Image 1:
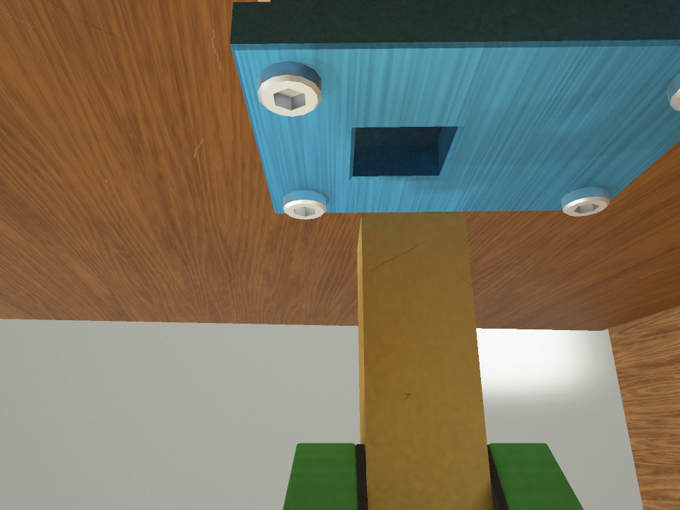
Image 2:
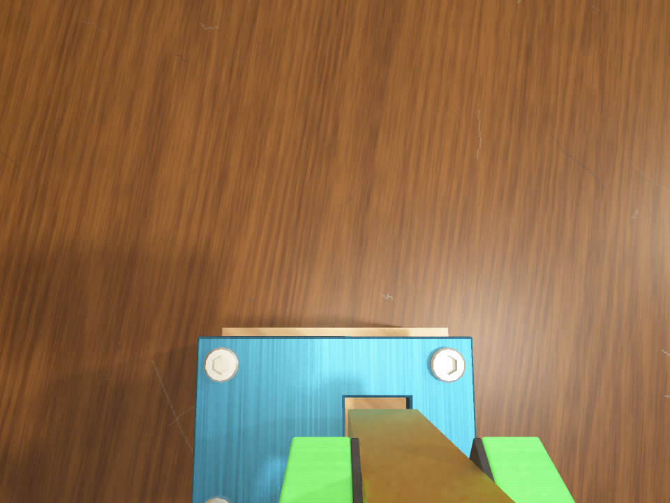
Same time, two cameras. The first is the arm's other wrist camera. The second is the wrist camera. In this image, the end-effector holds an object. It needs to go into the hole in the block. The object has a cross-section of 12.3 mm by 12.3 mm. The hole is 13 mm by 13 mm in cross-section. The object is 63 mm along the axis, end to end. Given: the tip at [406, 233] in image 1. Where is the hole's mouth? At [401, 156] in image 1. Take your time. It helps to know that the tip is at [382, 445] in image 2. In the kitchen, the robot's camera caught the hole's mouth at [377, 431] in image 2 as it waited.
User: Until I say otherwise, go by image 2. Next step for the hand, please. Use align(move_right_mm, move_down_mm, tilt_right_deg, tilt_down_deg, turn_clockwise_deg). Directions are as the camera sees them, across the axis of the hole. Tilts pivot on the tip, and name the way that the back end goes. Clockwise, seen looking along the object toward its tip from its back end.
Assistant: align(0.0, -0.1, -1, 0, 0)
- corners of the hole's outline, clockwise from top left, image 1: [356, 130], [459, 128], [439, 178], [352, 179]
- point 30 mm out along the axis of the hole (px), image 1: [415, 379]
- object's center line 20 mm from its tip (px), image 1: [414, 392]
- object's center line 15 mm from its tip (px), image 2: [393, 469]
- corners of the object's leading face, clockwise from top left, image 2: [347, 409], [417, 409], [418, 482], [348, 482]
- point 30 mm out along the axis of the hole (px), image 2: [395, 476]
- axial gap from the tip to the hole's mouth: 11.4 mm
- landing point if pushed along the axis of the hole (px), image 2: [377, 431]
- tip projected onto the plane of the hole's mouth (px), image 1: [401, 156]
